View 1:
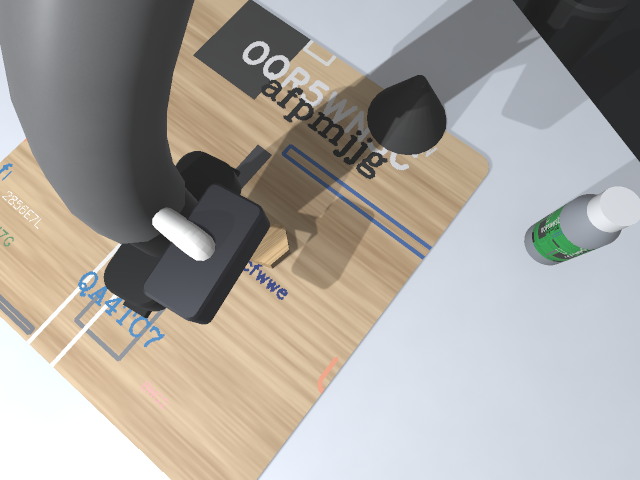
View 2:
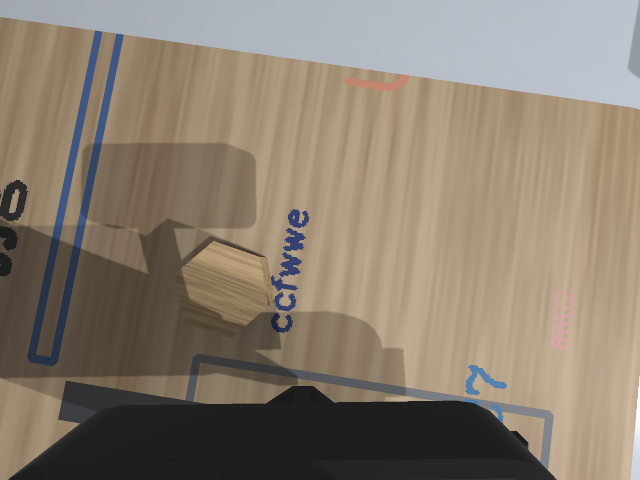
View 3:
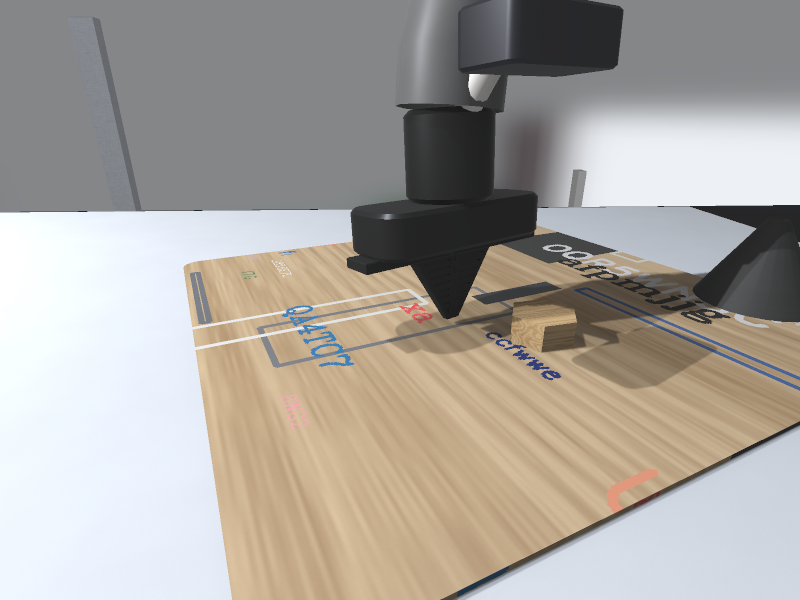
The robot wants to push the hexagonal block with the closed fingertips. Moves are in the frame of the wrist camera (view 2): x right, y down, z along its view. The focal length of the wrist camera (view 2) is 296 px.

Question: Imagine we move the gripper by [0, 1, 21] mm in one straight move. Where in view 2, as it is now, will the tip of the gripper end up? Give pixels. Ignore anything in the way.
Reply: [305, 372]

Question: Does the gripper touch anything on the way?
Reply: Yes
